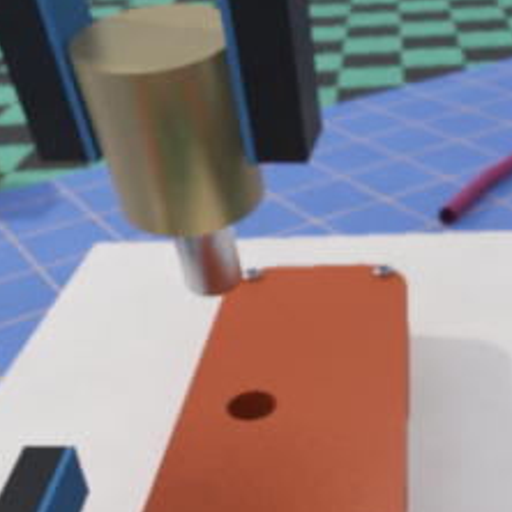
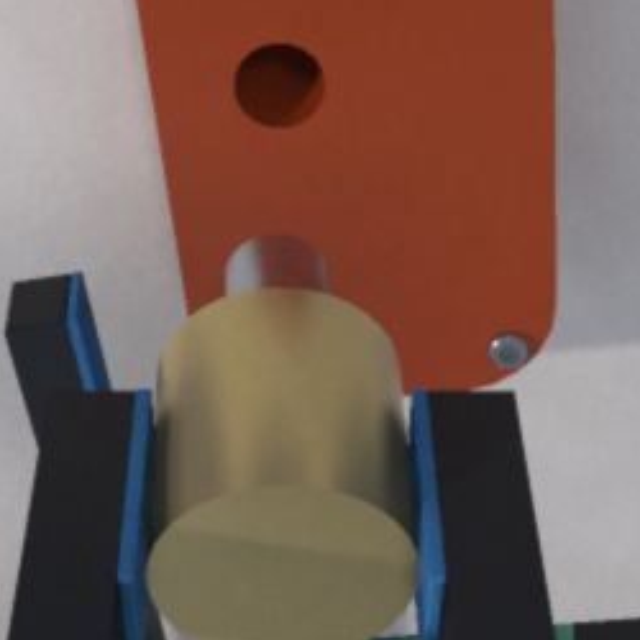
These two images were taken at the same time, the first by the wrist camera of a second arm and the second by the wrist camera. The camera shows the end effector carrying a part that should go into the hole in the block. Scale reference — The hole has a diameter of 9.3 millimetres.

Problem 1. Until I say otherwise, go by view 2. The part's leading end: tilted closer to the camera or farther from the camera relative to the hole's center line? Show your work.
If it were straight, the part would be seen about 31° from end-on
It's seen about 39° from end-on
Its tail end leans 39 - 31 = 8° farther from the camera, so its leading end points closer to the camera
So: Closer
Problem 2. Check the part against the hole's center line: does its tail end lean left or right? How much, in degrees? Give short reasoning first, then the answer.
Leading end at (276, 271)
30 mm back along its center line: (282, 521)
If it were straight, that would be at (275, 476)
The difference has a component of 7.2 px right
At about 13.22 px/mm, that's 7.2 / 13.22 = 0.5 mm
Its tail end leans asin(0.5 / 30) = 1° that way, so its leading end points left
So: Right, 1°
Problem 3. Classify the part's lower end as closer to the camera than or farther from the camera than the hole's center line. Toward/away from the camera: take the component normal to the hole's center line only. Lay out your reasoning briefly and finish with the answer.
View 2: leading end at (276, 271), hole at (279, 86)
View 1: leading end at (214, 280), hole at (251, 405)
Let g be the gap along the axis, d the offset away from view 2's camera, and s the offset to the right in view 2
s ≈ -0.2 mm
In view 2 it looks 16.2 mm out along the axis: 0.41 g + 0.91 d = 16.2
In view 1 it looks 19.9 mm out along the axis: 0.82 g - 0.53 d - 0.21 s = 19.9
Solving: g = 27.7 mm, d = 5.3 mm
So: Farther
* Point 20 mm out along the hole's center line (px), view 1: (233, 307)
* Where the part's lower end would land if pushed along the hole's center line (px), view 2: (276, 134)
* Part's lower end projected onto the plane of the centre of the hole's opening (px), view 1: (242, 423)
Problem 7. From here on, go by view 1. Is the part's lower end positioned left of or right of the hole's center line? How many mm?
Left, 2.2 mm
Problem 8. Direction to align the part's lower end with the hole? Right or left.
Right
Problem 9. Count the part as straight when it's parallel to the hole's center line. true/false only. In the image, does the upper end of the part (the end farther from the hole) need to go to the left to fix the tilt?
false
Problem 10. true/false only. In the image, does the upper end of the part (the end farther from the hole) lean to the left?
true
